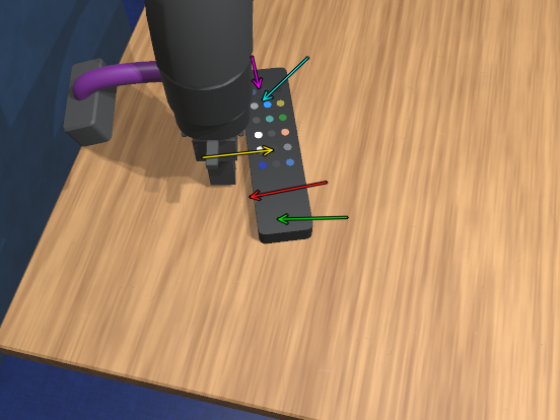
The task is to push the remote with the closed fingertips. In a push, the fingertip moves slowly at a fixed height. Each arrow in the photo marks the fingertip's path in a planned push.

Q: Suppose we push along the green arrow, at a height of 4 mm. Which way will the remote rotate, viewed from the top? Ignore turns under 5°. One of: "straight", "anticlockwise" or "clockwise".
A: clockwise

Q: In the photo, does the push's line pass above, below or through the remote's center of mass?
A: Below it

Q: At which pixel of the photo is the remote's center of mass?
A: [273, 150]

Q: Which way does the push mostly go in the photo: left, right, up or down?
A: left

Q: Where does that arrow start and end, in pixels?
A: From [346, 217] to [278, 219]
